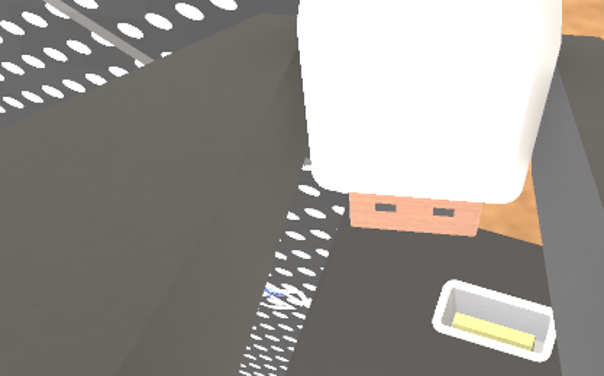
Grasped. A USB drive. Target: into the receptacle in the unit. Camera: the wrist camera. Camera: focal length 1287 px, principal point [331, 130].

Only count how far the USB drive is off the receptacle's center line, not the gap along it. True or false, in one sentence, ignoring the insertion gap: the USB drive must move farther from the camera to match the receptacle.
False, it must not move farther from the camera.

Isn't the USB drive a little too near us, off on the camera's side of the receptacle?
No

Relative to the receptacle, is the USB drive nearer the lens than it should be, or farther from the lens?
Farther

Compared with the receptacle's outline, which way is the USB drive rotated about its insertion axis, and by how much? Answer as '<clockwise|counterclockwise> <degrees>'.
counterclockwise 13.6

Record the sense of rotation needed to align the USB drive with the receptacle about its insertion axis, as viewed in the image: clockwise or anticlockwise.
clockwise

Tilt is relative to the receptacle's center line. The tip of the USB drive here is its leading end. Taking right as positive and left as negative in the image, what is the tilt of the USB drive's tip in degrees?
-5.0°

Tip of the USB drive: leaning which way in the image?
Left

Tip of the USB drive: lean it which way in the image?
Right

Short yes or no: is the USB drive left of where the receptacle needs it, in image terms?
Yes

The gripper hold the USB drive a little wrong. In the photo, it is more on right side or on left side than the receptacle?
Left side
